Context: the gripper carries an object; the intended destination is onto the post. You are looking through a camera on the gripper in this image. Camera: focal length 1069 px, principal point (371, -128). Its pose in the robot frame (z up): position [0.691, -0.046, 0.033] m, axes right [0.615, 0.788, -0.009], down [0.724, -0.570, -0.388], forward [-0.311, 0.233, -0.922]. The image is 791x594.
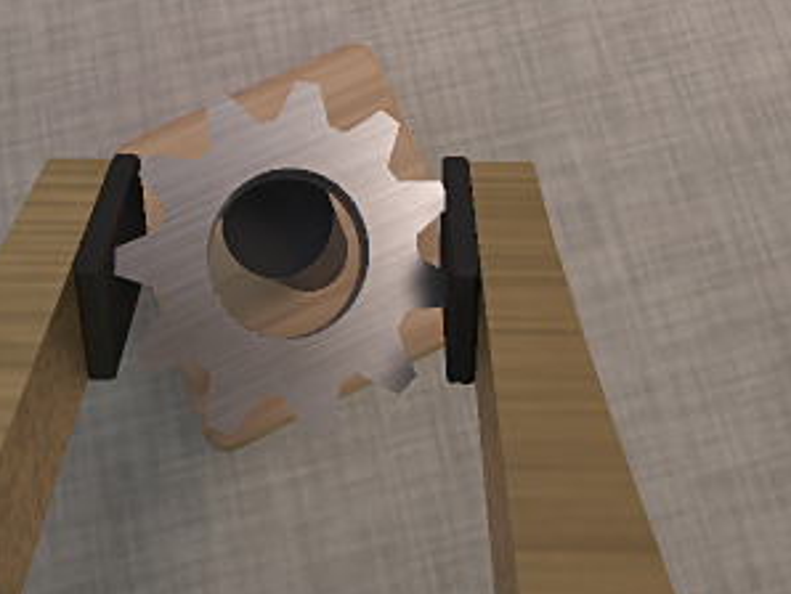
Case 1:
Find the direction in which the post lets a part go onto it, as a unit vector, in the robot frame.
[0.00, 0.00, -1.00]
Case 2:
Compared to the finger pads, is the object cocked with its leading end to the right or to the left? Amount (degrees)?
7 degrees left
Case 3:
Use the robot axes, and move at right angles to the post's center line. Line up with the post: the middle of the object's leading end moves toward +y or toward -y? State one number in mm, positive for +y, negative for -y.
1.2
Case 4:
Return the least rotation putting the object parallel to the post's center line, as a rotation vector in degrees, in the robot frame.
[5, -5, 0]
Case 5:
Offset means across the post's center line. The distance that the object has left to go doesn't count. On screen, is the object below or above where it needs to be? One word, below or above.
below
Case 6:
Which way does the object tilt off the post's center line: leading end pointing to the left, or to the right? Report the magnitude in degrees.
7 degrees left
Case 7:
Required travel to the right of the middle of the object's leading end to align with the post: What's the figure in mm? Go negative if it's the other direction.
-1.5
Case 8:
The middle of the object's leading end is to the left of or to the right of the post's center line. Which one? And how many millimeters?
1.5 mm right
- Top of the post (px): (277, 218)
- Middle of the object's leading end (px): (285, 255)
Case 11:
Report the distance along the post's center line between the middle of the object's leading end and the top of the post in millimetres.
Hard to tell when looking along the axis: roughly 0 to 11 mm. A look from the side would settle it.
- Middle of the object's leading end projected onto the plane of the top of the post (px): (291, 260)
